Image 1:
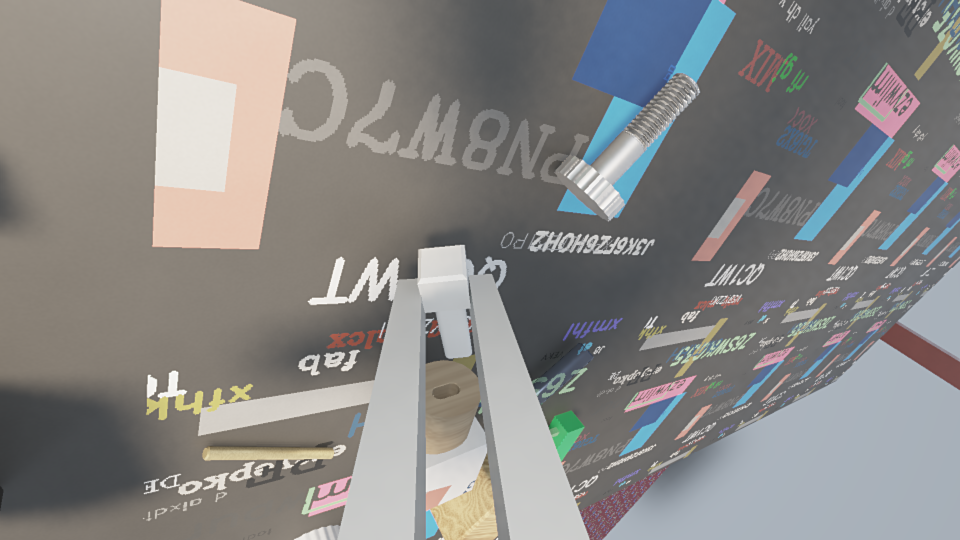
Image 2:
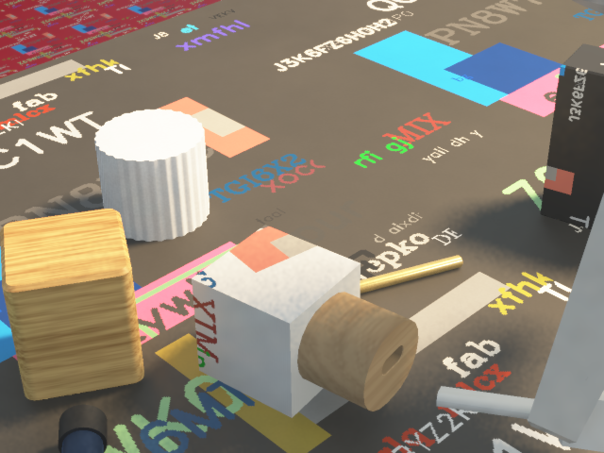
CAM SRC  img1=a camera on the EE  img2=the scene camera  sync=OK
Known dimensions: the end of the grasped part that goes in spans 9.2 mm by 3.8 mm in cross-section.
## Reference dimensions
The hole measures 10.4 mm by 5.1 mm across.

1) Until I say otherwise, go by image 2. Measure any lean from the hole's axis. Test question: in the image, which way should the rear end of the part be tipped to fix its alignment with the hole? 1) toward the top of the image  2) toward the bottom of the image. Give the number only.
2
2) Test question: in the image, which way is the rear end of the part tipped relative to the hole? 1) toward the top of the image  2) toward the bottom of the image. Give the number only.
1
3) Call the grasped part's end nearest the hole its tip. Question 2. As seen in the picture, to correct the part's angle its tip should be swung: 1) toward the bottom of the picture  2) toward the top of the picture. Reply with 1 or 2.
2
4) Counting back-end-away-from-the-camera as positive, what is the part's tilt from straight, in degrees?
14 degrees
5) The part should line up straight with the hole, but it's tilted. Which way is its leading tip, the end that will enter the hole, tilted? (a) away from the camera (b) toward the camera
b
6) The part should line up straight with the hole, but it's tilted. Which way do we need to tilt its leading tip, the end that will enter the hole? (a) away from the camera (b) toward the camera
a
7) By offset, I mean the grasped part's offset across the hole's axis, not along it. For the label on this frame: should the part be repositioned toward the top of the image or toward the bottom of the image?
Top
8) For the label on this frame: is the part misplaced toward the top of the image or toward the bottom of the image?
Bottom
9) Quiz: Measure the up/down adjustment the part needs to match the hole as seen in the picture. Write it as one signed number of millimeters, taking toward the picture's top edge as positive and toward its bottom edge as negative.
+3 mm
